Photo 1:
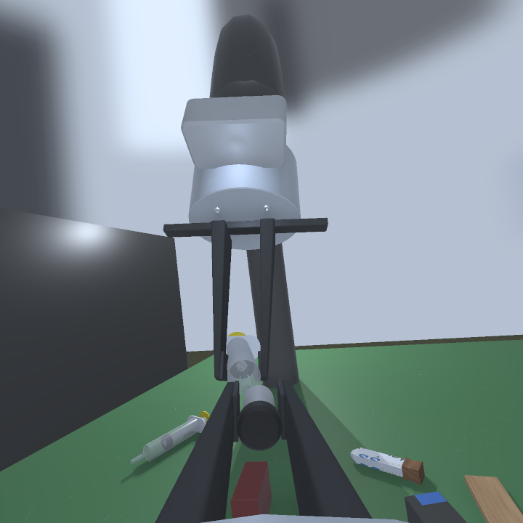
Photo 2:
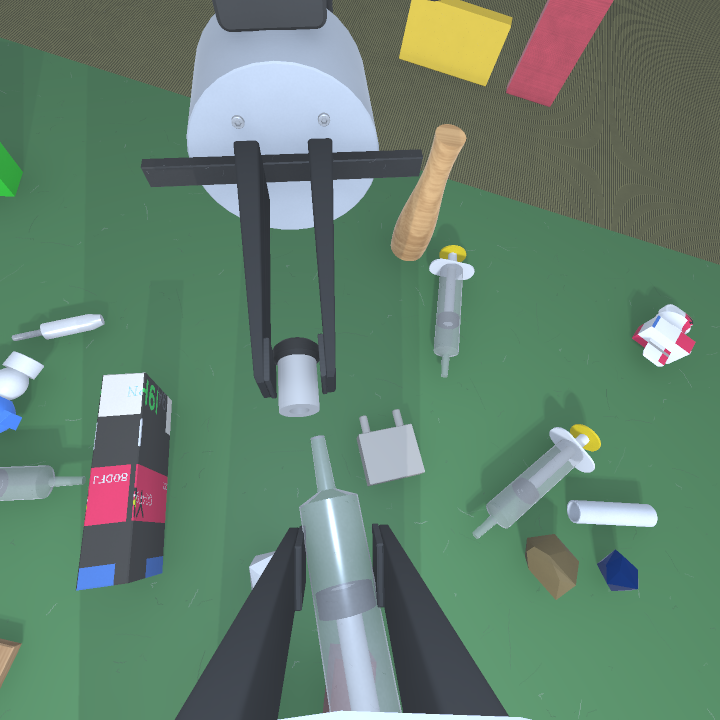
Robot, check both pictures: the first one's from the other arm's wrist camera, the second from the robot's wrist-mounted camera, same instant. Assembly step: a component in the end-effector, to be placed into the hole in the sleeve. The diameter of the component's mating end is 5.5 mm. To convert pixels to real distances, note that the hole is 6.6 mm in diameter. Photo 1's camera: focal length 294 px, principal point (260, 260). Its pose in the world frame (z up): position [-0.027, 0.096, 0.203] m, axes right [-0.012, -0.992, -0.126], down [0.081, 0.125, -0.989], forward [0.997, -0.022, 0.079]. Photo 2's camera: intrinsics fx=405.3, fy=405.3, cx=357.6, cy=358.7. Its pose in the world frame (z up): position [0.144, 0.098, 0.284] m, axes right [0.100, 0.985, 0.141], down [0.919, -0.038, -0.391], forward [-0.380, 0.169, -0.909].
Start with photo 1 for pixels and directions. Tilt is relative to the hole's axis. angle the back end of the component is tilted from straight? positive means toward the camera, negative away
-4°

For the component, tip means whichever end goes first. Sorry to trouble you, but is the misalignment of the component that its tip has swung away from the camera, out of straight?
No

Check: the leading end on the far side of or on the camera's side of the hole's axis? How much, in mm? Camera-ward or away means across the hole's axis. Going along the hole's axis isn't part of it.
camera's side, 0.6 mm

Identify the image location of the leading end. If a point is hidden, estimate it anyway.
(247, 389)

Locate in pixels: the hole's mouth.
(258, 400)

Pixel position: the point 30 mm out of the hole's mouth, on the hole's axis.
(257, 375)

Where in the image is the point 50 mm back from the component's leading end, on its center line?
(240, 362)

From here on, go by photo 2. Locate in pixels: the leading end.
(317, 437)

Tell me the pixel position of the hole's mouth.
(299, 410)

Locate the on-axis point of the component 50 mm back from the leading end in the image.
(348, 615)

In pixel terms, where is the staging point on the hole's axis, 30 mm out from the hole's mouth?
(304, 506)

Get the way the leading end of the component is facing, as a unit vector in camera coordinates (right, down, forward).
[-0.21, -0.91, 0.37]

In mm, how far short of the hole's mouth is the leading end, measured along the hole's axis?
9.7 mm

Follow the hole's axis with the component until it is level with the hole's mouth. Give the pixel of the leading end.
(315, 408)

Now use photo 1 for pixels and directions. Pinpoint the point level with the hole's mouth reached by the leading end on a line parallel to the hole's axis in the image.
(246, 398)

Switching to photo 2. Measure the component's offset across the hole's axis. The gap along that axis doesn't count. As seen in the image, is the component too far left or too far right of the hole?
Too far right
